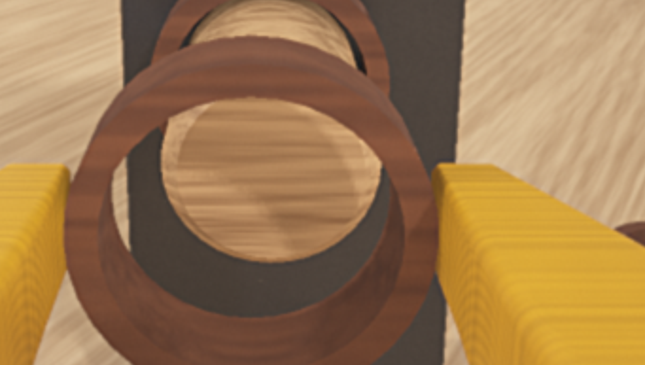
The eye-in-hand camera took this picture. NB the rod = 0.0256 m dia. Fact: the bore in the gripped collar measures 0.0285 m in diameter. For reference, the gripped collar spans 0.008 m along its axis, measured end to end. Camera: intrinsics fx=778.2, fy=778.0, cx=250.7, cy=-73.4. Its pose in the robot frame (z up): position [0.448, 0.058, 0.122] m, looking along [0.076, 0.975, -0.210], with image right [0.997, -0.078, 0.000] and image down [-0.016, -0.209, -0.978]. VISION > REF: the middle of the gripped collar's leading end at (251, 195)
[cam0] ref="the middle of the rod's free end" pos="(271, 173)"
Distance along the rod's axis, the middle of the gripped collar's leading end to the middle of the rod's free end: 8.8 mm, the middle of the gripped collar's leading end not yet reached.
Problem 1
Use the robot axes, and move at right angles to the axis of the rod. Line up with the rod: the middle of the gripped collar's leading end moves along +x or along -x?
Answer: +x
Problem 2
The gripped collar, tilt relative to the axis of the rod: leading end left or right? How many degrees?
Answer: left, 1 deg
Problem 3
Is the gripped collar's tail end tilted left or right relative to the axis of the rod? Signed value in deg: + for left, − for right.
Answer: -1
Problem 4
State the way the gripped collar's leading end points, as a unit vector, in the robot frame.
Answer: [0.08, 1.00, -0.01]
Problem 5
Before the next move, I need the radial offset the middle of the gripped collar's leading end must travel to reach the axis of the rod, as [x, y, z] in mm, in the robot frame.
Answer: [2.1, -0.2, -2.6]
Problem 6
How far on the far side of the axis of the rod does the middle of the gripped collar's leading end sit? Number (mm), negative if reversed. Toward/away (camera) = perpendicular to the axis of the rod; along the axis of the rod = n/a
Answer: -2.6
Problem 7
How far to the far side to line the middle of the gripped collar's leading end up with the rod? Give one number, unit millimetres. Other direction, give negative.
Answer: +2.6
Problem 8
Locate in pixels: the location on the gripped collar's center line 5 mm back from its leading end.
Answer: (251, 223)
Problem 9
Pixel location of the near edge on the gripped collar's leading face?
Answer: (251, 34)
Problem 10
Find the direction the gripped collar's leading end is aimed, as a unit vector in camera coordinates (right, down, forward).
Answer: [0.00, -0.20, 0.98]
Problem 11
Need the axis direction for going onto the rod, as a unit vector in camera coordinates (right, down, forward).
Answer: [0.01, -0.21, 0.98]
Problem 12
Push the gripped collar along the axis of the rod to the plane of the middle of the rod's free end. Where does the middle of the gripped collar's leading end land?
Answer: (252, 153)
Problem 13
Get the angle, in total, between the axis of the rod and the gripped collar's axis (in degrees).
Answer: 1 deg
